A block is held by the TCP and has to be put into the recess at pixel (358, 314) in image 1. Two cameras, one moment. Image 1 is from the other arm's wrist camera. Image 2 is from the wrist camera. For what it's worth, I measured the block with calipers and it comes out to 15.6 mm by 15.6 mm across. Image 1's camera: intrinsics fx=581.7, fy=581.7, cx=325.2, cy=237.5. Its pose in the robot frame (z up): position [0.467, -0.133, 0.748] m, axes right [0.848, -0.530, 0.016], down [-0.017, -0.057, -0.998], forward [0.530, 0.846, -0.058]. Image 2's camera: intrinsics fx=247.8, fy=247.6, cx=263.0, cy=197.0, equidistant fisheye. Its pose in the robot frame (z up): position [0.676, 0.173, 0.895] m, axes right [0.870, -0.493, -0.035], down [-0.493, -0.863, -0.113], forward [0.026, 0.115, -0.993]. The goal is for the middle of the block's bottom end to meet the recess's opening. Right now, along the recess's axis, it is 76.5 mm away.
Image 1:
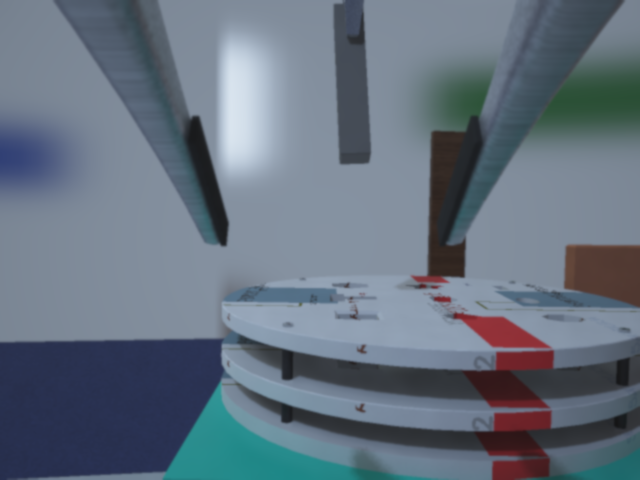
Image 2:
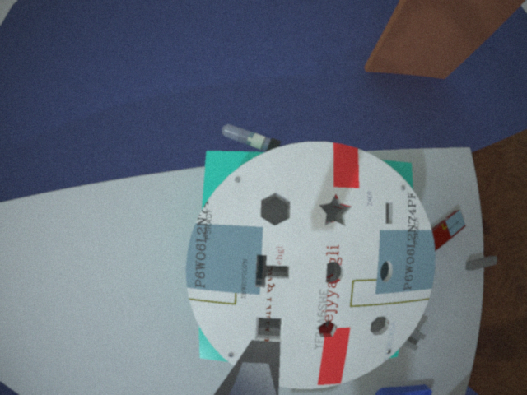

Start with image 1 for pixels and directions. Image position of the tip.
(355, 159)
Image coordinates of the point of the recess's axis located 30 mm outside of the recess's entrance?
(359, 253)
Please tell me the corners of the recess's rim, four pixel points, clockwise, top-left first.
(337, 310), (377, 311), (380, 319), (338, 318)
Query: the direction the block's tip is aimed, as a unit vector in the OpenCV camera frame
[0.04, 0.98, -0.21]
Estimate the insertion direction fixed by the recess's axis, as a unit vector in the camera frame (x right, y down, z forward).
[-0.02, 1.00, 0.06]
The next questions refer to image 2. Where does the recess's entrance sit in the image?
(269, 329)
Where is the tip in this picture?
(265, 353)
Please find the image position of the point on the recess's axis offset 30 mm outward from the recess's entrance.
(268, 344)
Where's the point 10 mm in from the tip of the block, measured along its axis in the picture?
(263, 358)
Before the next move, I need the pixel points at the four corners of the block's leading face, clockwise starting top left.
(253, 341), (279, 342), (277, 366), (251, 364)
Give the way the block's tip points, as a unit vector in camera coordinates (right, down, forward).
[0.07, 0.37, 0.93]
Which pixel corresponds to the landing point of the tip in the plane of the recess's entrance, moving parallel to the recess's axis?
(267, 309)
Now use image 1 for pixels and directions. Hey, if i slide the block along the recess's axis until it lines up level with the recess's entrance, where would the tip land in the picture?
(352, 308)
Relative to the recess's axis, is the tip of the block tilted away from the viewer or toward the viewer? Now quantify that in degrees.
15° toward
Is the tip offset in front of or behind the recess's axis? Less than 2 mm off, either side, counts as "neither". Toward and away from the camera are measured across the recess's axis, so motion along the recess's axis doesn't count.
behind
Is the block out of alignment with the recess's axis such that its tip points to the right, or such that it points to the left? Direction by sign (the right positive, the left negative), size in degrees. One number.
4
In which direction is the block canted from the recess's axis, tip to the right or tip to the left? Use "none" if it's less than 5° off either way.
none
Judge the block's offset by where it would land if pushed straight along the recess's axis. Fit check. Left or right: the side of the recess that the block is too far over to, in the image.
Left
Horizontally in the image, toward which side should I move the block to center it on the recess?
The right.
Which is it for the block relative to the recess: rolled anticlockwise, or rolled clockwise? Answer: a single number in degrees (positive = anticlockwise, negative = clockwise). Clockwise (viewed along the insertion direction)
0
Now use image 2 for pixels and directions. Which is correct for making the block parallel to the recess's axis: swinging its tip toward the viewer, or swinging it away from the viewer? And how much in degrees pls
15° toward
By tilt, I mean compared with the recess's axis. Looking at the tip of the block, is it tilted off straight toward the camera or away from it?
Away
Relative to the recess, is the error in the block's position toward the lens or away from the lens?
Toward the lens
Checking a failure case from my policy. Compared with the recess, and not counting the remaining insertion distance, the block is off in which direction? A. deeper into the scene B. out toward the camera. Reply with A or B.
B
